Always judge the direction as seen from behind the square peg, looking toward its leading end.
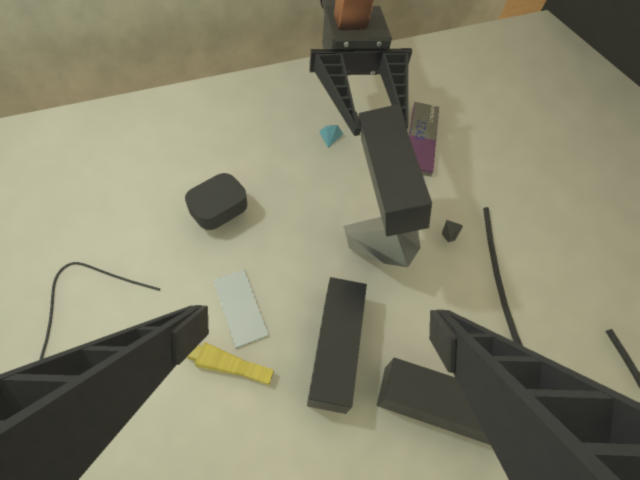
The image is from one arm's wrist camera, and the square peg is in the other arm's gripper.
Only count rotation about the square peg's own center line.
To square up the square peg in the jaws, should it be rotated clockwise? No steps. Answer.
no
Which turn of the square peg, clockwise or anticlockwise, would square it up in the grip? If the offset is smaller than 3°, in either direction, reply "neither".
anticlockwise
